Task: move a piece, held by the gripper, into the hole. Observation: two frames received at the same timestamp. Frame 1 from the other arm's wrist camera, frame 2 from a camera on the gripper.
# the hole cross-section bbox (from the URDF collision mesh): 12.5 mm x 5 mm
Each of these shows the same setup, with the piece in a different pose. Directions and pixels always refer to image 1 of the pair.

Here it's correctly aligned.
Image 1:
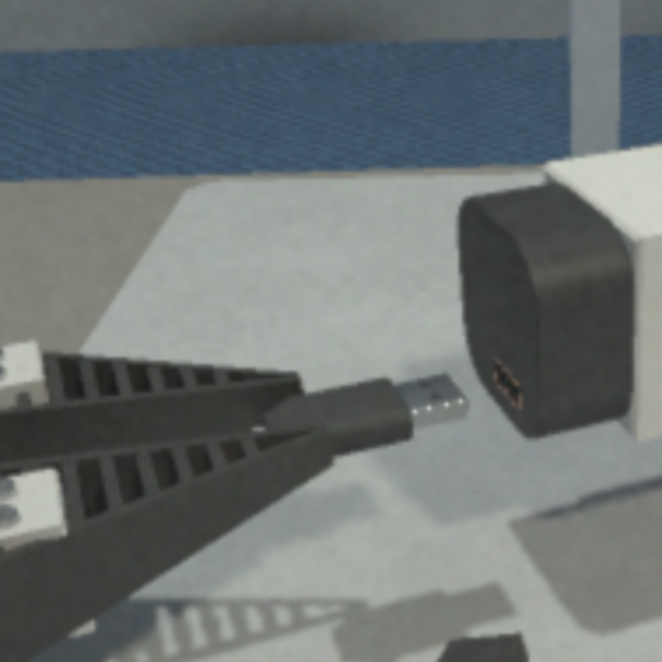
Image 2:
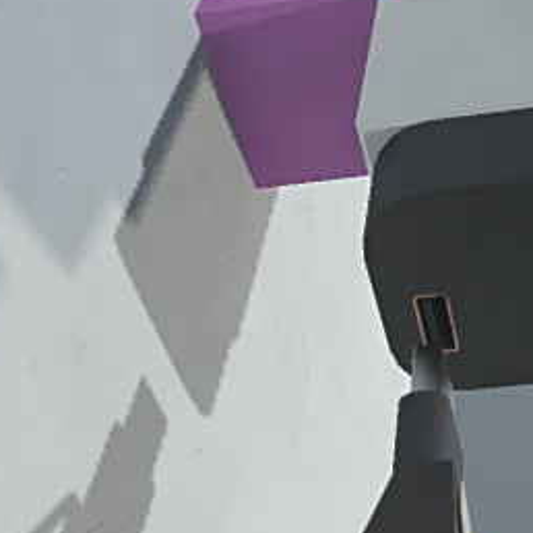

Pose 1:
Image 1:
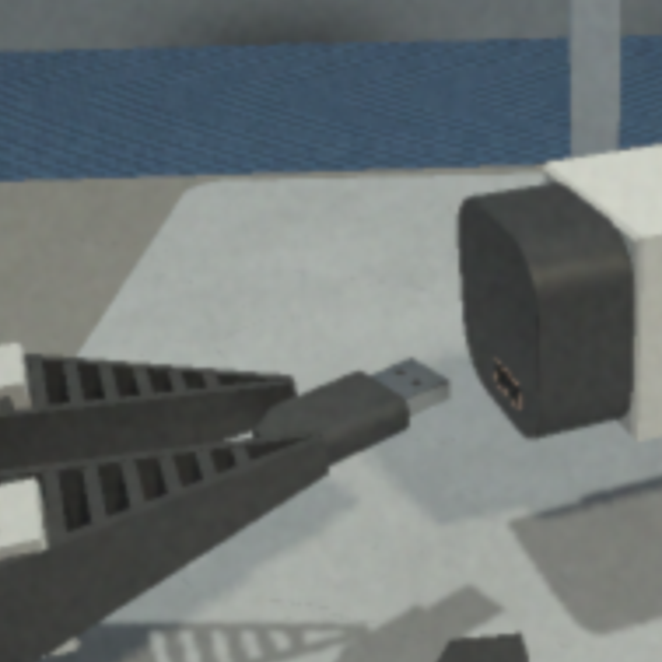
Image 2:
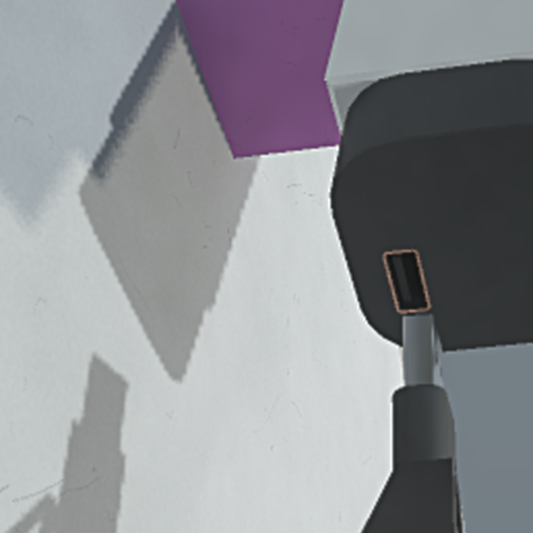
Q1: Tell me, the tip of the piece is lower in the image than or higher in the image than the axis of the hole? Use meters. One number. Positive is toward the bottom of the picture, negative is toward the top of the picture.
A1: -0.0045
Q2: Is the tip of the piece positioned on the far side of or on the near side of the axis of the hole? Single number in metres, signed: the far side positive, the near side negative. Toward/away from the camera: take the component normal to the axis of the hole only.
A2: 0.0004
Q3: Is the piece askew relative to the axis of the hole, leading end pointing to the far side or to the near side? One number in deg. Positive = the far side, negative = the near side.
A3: 18.3
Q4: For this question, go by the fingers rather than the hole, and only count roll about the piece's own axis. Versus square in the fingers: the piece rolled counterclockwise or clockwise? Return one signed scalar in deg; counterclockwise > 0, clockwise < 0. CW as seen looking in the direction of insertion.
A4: -3.6
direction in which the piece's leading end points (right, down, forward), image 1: [0.70, -0.40, 0.58]

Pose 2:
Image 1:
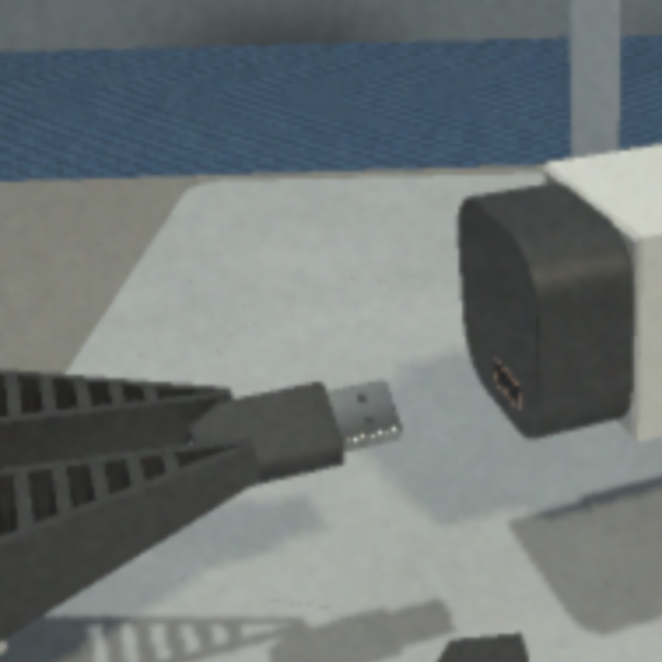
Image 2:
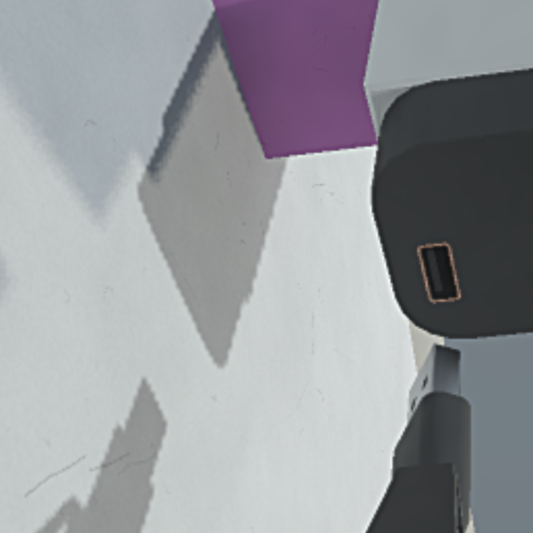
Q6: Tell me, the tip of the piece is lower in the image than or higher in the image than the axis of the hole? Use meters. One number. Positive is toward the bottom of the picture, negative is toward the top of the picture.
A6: 0.0001
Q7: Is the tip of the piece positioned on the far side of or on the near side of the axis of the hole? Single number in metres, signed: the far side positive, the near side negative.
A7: 0.0001
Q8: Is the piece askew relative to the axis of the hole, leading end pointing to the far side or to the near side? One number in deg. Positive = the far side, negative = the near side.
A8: 0.0
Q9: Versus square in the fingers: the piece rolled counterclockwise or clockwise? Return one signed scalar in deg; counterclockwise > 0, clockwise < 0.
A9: -30.0
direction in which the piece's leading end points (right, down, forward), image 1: [0.91, -0.23, 0.34]

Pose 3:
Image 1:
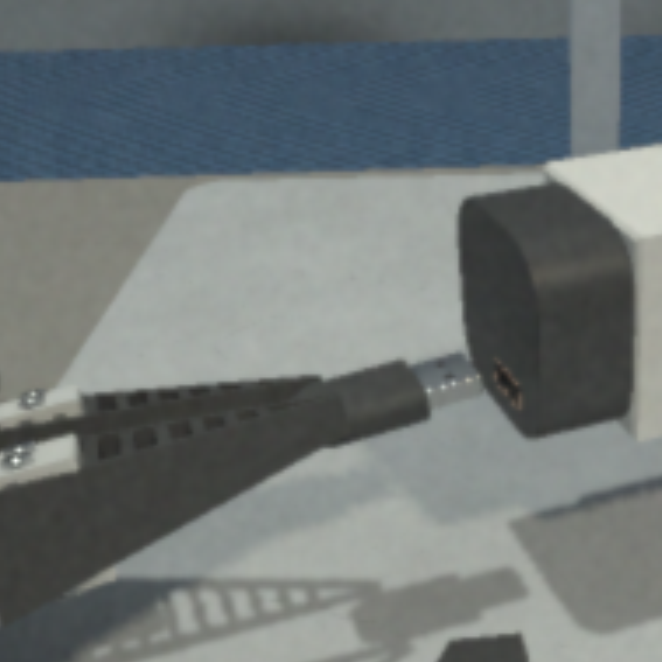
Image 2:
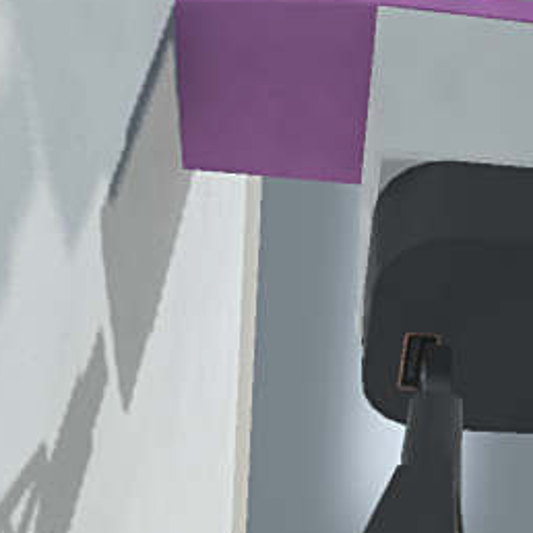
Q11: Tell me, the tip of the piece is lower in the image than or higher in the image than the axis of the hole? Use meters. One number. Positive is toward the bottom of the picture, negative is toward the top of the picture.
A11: -0.0038
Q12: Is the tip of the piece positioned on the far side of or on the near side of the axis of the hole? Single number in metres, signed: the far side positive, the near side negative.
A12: 0.0029
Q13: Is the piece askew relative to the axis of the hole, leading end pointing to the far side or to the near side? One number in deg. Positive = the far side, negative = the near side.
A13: -2.1
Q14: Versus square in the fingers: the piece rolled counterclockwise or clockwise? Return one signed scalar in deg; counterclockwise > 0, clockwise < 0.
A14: -17.6
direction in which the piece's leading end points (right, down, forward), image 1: [0.91, -0.29, 0.29]

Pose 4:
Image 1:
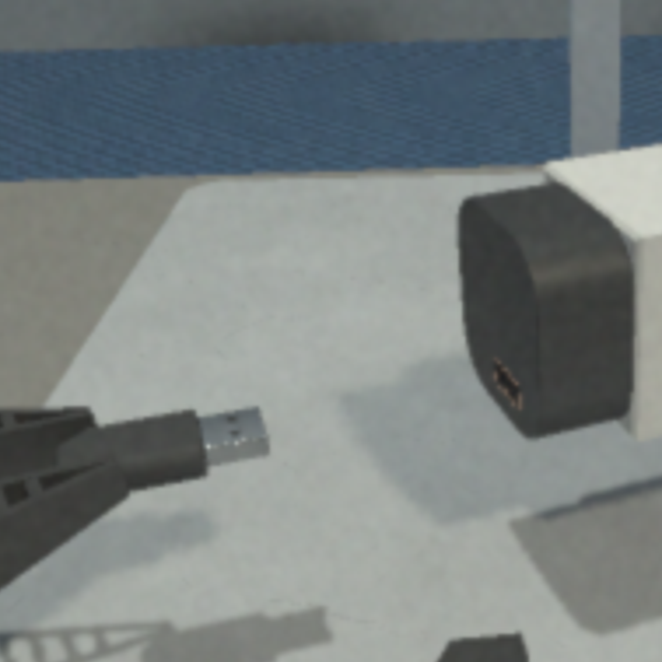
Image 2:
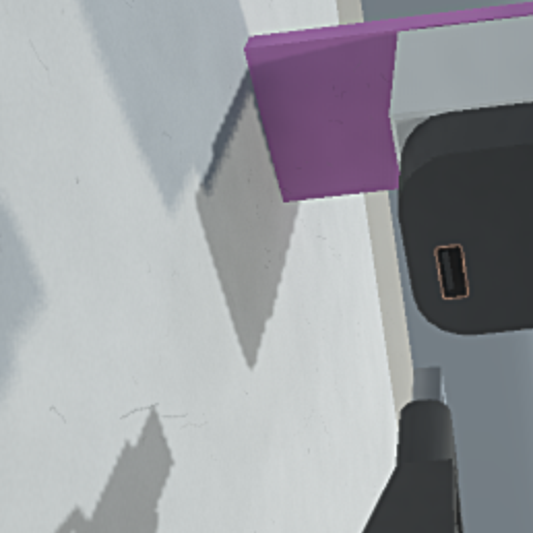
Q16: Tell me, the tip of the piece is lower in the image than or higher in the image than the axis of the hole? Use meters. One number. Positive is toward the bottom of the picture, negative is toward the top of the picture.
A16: -0.0013
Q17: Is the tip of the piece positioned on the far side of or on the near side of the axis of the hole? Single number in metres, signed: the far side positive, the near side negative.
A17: 0.0081
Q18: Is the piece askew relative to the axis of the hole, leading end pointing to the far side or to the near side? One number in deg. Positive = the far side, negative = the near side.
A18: -3.5
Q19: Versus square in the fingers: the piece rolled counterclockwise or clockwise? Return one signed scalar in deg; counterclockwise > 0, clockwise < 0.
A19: -3.6
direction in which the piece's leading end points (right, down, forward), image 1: [0.94, -0.20, 0.28]

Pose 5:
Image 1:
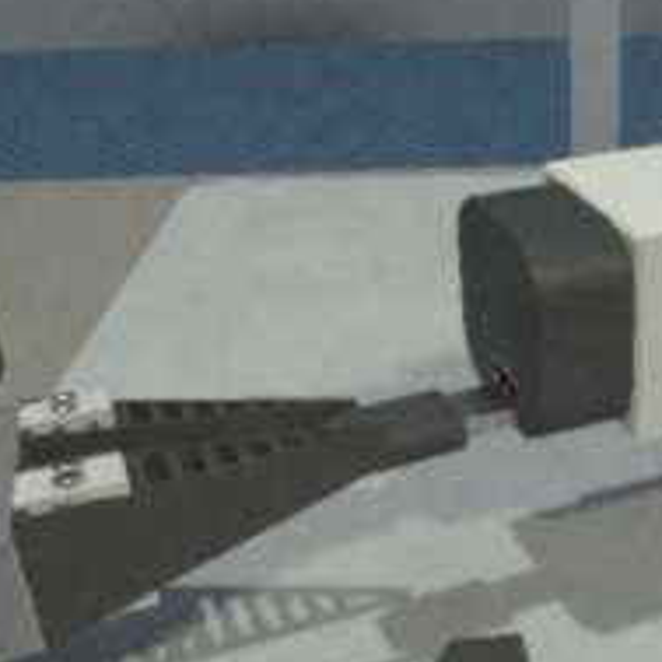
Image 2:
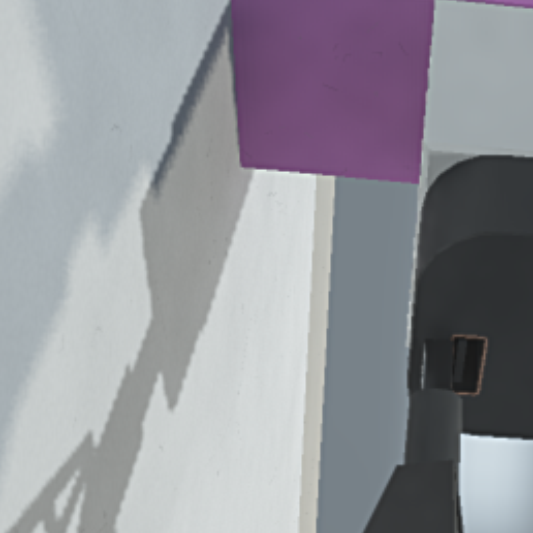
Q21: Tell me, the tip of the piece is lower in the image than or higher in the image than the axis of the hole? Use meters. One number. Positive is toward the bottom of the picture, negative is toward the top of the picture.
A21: 0.0039
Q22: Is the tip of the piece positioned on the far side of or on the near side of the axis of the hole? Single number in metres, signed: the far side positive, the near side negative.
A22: 0.0025
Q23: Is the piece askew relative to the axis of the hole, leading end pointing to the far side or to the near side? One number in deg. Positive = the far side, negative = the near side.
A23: 1.7
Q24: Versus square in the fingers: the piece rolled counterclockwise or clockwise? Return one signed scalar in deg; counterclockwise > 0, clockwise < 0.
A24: -14.4
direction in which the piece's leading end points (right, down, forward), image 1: [0.89, -0.26, 0.36]
